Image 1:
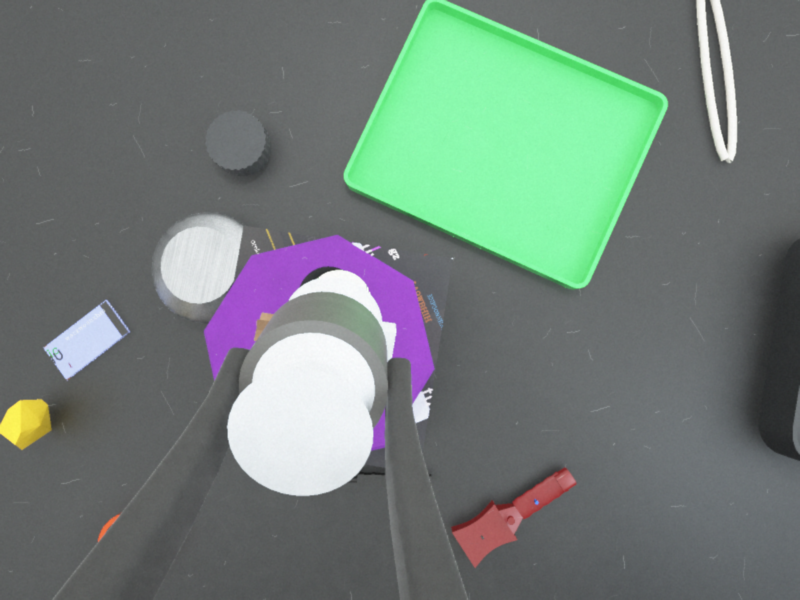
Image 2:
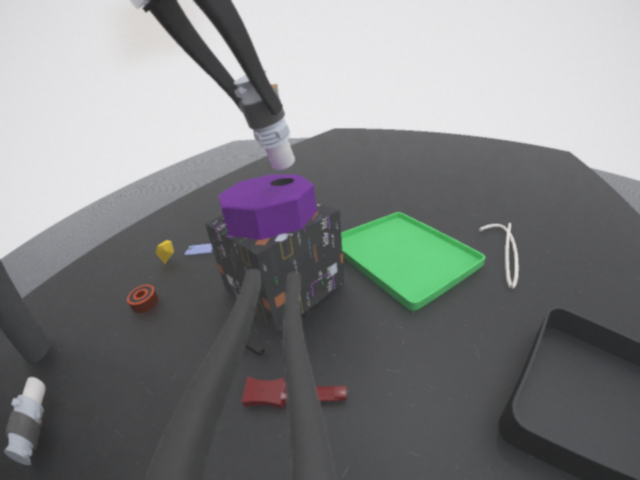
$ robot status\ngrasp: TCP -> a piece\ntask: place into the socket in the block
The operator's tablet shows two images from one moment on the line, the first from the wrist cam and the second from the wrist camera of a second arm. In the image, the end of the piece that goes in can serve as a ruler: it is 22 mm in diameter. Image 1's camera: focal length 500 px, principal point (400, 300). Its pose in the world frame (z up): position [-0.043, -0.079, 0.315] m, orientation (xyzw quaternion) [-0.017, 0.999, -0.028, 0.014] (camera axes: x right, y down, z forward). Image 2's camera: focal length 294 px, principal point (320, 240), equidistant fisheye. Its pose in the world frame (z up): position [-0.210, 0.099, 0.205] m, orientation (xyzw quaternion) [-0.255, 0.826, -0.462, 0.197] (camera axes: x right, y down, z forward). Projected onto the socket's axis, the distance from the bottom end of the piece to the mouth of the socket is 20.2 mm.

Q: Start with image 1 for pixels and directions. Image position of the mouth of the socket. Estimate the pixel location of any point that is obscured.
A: (328, 296)
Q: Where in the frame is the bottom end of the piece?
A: (340, 299)
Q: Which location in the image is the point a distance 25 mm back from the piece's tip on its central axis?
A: (333, 323)
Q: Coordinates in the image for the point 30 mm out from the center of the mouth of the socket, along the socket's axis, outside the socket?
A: (313, 290)
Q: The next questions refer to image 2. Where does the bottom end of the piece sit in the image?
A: (283, 163)
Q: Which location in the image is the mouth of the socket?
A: (282, 181)
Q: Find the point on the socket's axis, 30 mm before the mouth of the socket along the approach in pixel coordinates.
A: (278, 152)
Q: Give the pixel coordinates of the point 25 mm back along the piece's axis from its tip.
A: (275, 140)
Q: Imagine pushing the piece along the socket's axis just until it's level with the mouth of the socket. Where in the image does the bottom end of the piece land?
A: (286, 183)
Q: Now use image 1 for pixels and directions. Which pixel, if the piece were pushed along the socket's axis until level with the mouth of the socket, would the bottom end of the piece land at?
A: (347, 302)
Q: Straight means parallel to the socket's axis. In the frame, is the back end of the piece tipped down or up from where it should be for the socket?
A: down
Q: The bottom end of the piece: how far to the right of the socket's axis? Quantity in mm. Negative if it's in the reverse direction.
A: 7.7
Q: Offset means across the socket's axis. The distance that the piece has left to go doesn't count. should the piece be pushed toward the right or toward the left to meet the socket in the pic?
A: toward the left
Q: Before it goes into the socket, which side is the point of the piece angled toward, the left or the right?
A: It's angled toward the left.
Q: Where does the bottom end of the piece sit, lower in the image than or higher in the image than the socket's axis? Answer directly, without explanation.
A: Lower
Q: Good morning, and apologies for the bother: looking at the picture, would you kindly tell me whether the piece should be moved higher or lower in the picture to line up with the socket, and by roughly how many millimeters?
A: Higher, by 2.4 mm
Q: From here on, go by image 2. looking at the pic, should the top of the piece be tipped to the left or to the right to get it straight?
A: right
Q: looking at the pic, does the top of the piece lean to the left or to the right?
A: left
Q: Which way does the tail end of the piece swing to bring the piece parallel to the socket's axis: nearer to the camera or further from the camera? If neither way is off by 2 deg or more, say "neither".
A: Further
